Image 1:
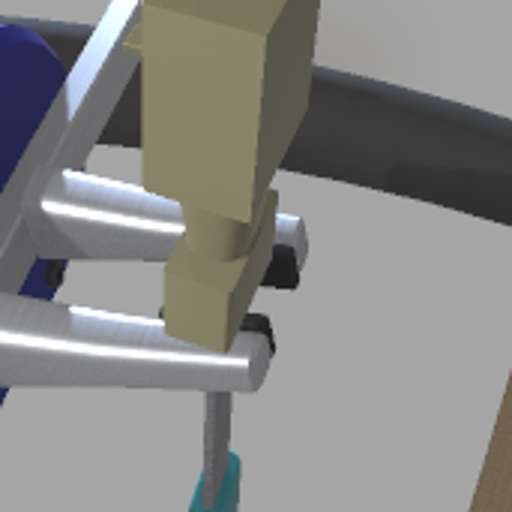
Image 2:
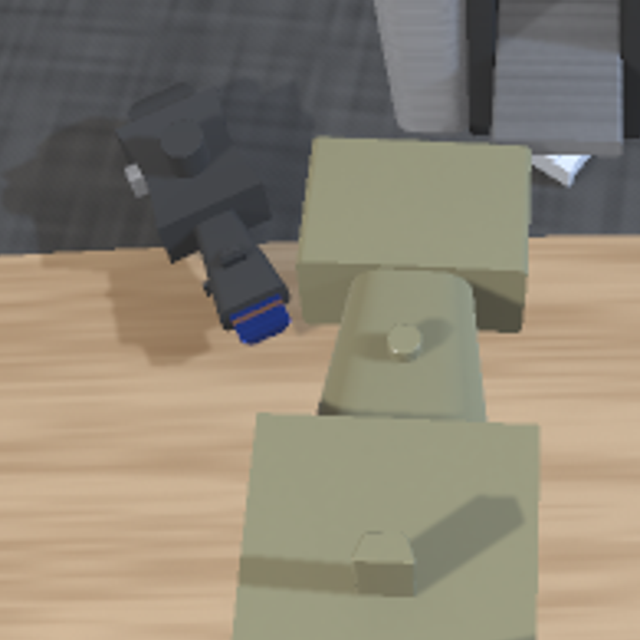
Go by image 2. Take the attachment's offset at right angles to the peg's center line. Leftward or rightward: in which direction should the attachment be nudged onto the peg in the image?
Rightward

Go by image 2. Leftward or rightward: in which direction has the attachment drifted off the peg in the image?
Leftward

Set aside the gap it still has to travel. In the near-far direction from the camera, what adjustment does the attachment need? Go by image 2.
Move it nearer the camera.

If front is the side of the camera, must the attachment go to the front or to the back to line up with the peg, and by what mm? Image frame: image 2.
To the front, 3 mm.

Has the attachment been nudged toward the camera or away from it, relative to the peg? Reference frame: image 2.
Away from it

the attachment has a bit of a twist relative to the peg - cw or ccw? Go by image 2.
cw

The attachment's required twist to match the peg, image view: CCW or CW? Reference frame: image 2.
CCW
